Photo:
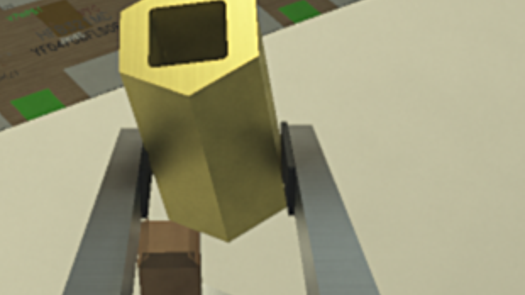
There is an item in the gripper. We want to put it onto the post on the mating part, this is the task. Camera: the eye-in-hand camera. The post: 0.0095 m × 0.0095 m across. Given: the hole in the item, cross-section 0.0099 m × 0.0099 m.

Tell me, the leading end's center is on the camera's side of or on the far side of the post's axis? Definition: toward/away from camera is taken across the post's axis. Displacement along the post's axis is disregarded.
Camera's side
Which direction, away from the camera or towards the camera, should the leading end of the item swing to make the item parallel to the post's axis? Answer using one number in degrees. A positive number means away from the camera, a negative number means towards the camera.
-8
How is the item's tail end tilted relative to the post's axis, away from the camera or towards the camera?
Towards
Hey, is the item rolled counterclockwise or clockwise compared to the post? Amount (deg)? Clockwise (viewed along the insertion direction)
0°
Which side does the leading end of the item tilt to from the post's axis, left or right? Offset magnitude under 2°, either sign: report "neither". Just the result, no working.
Right
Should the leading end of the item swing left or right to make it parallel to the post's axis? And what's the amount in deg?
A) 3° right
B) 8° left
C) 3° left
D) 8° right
B
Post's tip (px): x=168, y=236
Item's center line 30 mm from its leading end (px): x=192, y=52
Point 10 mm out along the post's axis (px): x=165, y=192
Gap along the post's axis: 12.7 mm
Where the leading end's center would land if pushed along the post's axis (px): x=227, y=242
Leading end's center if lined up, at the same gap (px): x=164, y=180
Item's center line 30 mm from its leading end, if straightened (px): x=224, y=27
